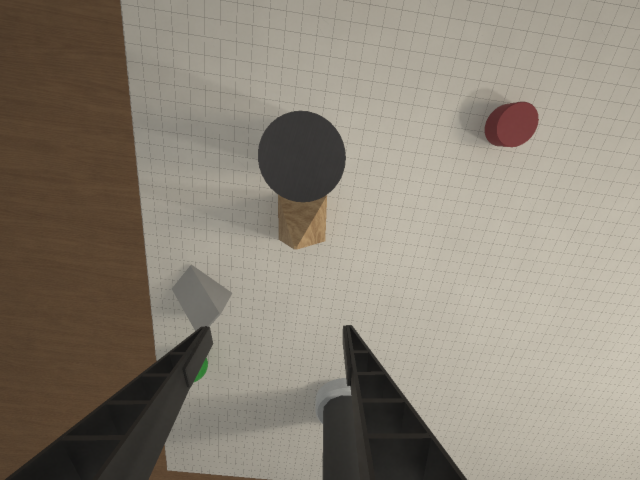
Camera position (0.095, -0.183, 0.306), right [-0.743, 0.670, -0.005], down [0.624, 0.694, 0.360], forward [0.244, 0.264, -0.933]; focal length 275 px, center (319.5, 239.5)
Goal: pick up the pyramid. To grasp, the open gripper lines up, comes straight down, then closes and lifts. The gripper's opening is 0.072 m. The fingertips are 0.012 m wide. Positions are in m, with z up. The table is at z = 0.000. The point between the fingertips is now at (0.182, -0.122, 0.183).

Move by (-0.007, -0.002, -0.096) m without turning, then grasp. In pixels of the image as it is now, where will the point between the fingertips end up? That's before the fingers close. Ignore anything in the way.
(297, 253)

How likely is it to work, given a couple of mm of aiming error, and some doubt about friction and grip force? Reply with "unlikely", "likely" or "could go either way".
could go either way

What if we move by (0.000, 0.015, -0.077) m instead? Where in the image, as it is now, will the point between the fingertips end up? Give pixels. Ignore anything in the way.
(304, 282)

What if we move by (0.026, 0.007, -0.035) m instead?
(266, 326)

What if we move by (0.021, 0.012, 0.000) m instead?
(266, 366)

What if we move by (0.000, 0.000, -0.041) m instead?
(286, 294)

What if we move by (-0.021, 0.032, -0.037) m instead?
(339, 309)

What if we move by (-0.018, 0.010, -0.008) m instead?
(313, 319)

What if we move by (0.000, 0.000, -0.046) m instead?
(286, 290)

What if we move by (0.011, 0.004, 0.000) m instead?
(268, 348)
